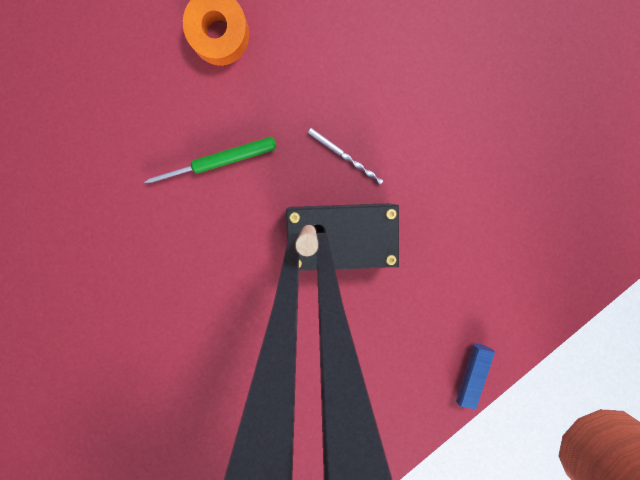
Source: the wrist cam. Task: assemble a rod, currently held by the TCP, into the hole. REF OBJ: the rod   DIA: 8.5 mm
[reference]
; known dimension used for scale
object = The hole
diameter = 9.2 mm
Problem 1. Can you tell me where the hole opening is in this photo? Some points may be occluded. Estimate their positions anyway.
(317, 231)

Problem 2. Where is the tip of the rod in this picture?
(308, 232)

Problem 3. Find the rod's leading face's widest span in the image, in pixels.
14 px

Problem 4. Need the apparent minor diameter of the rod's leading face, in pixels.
14 px

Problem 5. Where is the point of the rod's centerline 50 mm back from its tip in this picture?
(307, 239)

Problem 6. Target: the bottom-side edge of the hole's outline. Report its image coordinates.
(317, 238)

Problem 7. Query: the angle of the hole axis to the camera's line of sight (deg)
7 degrees

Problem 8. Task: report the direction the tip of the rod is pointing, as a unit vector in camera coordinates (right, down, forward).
[0.01, -0.10, 1.00]

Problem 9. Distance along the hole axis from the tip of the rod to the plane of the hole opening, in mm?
Hard to tell when looking along the axis: probably 11 to 34 mm. A side view would help.

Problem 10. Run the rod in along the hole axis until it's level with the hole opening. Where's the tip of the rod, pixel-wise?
(308, 229)

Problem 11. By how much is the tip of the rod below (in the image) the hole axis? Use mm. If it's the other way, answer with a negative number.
-2

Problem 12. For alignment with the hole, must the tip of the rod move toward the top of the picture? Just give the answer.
no

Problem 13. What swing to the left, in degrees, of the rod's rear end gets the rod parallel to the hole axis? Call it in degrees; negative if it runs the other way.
-1

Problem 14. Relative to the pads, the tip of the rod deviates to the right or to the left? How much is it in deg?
right, 1 degree

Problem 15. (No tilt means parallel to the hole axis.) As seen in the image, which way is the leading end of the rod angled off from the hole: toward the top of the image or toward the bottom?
bottom

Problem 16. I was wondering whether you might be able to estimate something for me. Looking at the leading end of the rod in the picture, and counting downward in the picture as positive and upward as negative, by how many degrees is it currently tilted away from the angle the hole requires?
+3°

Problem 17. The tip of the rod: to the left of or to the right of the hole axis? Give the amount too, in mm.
left, 6 mm

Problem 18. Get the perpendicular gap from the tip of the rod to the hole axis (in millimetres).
6 mm
